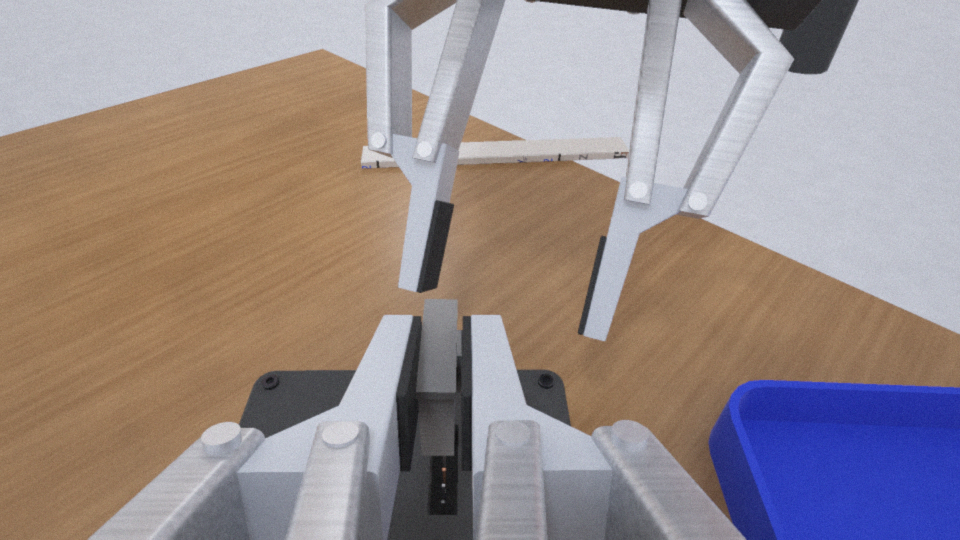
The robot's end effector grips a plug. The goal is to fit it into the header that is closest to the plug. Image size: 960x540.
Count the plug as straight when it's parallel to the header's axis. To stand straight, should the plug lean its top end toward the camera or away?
toward
